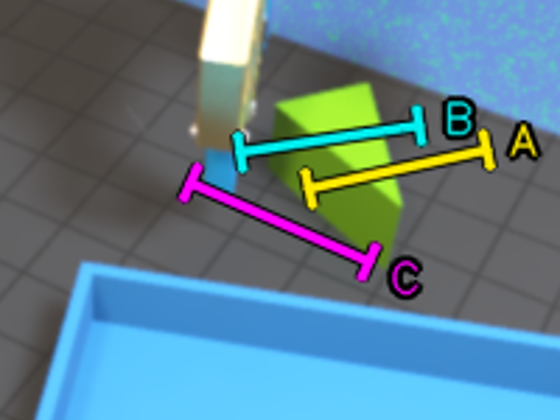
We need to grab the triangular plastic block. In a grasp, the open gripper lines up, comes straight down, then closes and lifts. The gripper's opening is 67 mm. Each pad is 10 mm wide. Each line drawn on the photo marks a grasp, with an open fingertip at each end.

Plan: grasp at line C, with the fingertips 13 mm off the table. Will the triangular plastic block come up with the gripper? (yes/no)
no
